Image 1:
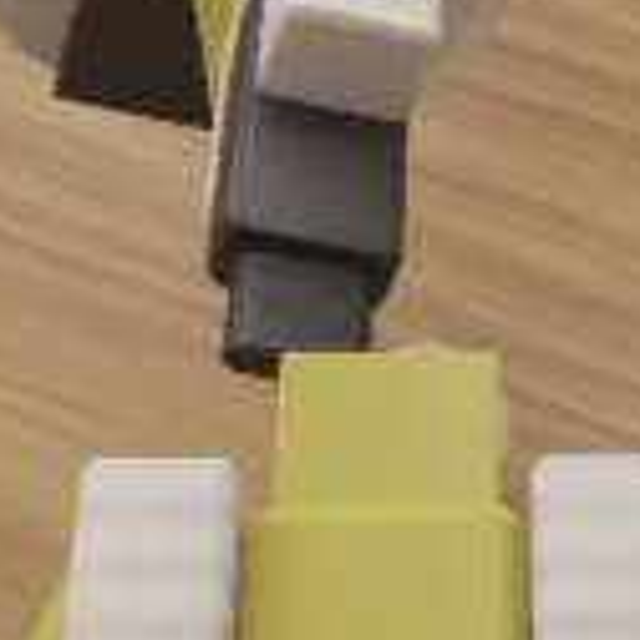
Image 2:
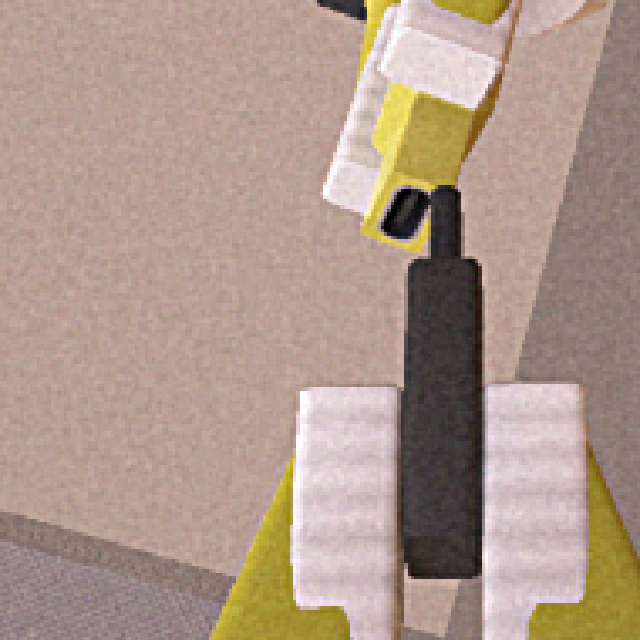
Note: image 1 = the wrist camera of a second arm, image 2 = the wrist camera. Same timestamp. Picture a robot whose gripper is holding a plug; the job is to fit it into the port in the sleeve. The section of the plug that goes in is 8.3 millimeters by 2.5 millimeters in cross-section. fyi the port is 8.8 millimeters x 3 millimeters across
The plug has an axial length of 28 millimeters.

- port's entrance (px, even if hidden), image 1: (392, 376)
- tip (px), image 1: (295, 372)
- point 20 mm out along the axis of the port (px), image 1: (400, 56)
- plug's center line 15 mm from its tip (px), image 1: (311, 166)
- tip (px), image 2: (447, 208)
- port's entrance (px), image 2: (405, 213)
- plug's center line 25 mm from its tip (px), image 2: (443, 513)
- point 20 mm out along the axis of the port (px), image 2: (342, 430)
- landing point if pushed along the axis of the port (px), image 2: (451, 194)
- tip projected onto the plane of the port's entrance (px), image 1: (294, 397)
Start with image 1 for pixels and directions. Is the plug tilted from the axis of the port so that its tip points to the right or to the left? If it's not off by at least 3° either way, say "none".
none
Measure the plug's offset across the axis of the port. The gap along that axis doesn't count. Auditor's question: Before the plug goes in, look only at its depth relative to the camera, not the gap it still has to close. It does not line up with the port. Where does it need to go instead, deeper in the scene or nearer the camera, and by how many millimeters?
Nearer the camera, 2.9 mm
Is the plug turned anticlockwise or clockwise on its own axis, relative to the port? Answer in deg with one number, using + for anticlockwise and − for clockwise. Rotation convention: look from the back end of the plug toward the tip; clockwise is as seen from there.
18
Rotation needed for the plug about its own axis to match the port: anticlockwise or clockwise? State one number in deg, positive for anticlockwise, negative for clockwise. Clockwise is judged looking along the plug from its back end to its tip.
-18
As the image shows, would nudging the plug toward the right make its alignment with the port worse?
No
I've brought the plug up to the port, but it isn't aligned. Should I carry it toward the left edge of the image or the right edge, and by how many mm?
The right edge, 5.2 mm
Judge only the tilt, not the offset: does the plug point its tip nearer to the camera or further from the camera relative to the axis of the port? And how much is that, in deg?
nearer, 13°
